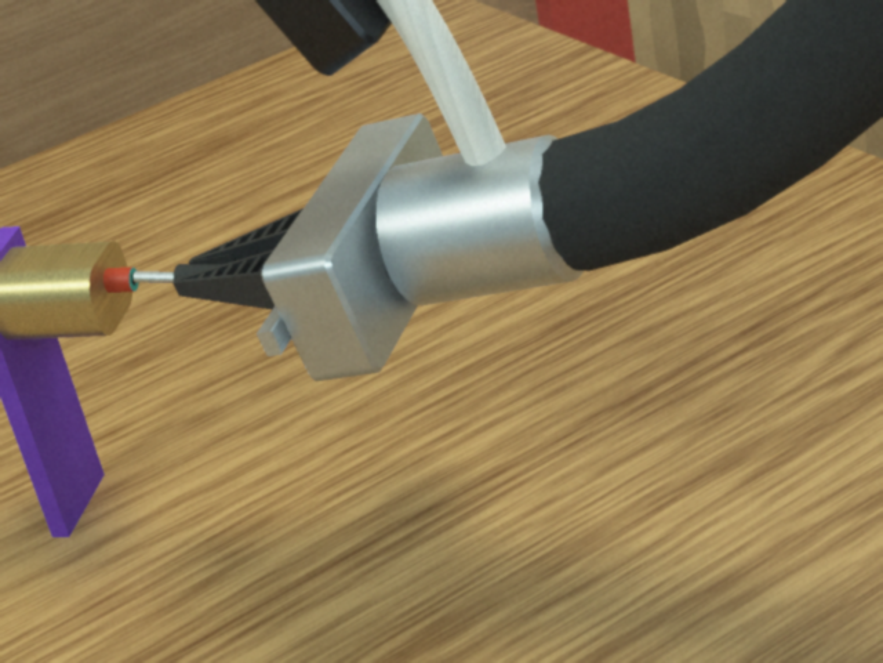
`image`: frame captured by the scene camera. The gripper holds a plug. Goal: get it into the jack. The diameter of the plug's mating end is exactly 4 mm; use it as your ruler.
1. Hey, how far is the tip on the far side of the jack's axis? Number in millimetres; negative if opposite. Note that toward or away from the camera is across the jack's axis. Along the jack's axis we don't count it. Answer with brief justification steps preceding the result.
Tip at (134, 276), jack at (134, 279)
Gap along the axis ≈ 1.5 mm
Pushed straight in, it lands at (130, 277)
Its miss has a component of 3.0 px nearer to the camera
Scale that way ≈ 1.18 px/mm
Offset = 3.0 / 1.18 = 2.5 mm
=> -2.5

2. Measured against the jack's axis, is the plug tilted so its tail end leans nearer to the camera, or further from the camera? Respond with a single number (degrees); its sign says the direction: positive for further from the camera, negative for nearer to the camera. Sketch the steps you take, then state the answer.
If it were straight, the plug would be seen about 65° from end-on
It's seen about 60° from end-on
Its tail end leans 65 - 60 = 5° nearer to the camera, so its tip points further from the camera
=> -5

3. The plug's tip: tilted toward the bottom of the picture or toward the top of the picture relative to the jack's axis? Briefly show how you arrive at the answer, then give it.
Tip at (134, 276)
10 mm back along its center line: (159, 277)
If it were straight, that would be at (160, 275)
The difference has a component of 1.7 px toward the bottom of the picture
At about 2.82 px/mm, that's 1.7 / 2.82 = 0.6 mm
Its tail end leans asin(0.6 / 10) = 3° that way, so its tip points toward the top of the picture
=> up
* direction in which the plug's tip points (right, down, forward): [-0.94, -0.03, 0.34]
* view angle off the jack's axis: 65°
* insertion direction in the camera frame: [-0.97, 0.04, 0.25]
